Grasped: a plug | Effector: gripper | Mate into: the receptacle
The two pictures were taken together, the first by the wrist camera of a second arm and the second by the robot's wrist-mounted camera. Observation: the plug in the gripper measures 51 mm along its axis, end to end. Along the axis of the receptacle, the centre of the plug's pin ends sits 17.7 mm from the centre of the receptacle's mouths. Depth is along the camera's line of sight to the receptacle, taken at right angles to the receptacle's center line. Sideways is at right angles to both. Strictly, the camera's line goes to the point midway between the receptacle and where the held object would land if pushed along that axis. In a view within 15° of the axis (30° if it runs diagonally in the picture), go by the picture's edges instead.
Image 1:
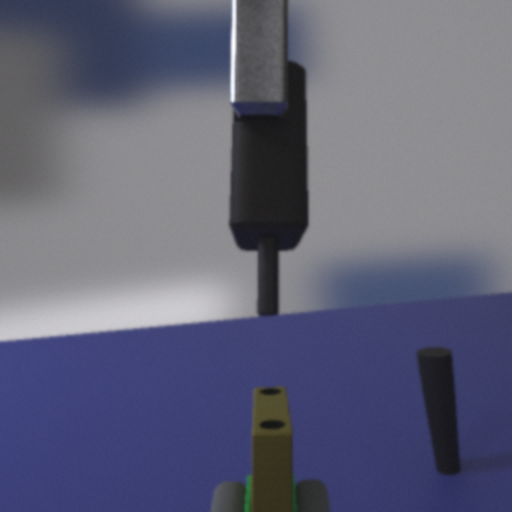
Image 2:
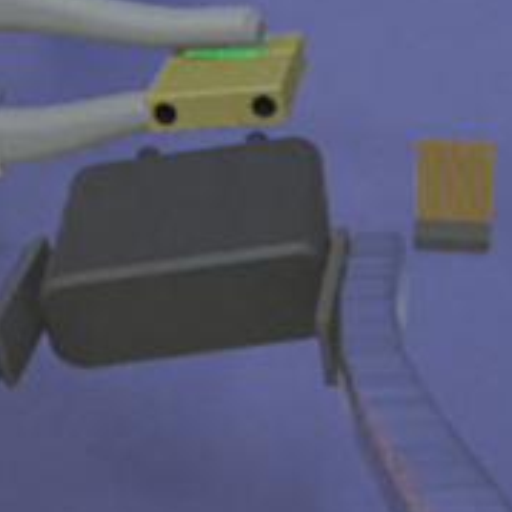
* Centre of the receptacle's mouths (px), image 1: x=271, y=406
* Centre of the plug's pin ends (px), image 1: x=267, y=315
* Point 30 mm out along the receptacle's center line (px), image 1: x=272, y=257
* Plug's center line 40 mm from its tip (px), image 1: x=269, y=139
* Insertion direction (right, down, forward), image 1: [0.00, 0.99, -0.17]
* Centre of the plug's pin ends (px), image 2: x=202, y=148
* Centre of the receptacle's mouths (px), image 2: x=213, y=110
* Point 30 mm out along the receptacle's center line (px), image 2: x=177, y=188
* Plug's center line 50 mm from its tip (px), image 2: x=188, y=307
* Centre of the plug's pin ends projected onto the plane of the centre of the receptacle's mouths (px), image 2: x=222, y=105
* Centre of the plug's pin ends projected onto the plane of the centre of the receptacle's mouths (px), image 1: x=266, y=403
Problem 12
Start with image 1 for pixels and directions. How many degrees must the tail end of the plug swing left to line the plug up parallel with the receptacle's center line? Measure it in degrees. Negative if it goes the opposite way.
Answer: 0
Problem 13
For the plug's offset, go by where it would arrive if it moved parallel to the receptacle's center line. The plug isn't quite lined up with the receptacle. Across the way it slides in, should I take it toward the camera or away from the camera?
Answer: toward
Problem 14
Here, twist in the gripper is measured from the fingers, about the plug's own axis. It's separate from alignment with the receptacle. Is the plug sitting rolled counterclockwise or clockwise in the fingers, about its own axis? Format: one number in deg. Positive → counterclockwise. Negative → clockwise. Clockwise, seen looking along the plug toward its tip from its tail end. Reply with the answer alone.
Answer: 2
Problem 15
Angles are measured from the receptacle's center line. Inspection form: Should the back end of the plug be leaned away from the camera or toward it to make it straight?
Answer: The back end should be leaned 10° toward the camera.
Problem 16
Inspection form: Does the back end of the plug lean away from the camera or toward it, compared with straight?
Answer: The back end leans 10° away from the camera.
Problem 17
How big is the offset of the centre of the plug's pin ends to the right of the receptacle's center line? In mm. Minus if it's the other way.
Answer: -0.9
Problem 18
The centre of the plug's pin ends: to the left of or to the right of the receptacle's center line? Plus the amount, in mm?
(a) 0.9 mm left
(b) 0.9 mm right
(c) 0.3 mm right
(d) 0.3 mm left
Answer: a
